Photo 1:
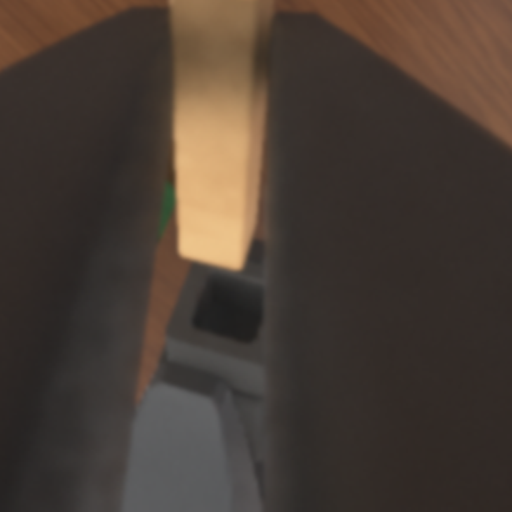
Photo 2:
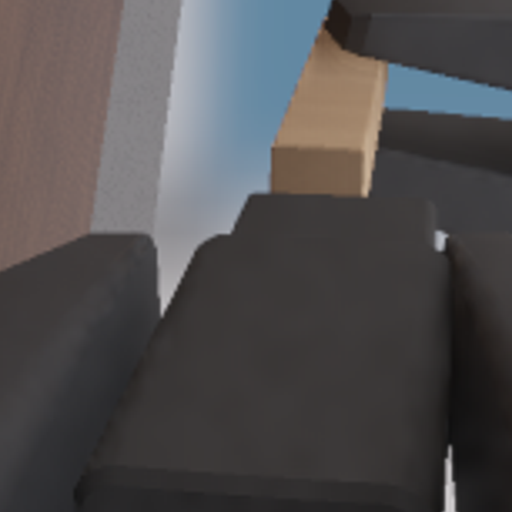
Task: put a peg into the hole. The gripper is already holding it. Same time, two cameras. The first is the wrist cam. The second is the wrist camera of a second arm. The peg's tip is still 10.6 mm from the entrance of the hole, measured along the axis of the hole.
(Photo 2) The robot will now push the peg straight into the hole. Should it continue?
No. Roll the peg 2.4° clockwise, as seen from its back end. Move the peg 3.6 mm right and 1.9 mm farther from the camera. Then guide it straight in.
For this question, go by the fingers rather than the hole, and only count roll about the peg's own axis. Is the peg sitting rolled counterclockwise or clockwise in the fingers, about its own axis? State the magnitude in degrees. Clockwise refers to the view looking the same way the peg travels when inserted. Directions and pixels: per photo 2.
13.2° clockwise
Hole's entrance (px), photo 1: [232, 305]
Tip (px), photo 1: [218, 237]
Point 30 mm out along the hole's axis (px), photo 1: [236, 170]
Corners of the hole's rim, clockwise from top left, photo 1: [210, 268], [274, 286], [254, 344], [188, 324]
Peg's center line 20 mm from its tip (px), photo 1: [220, 132]
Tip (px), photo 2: [316, 191]
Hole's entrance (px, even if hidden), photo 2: [340, 283]
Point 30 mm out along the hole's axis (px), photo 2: [374, 145]
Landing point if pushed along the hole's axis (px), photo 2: [297, 245]
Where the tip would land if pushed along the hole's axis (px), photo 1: [218, 279]
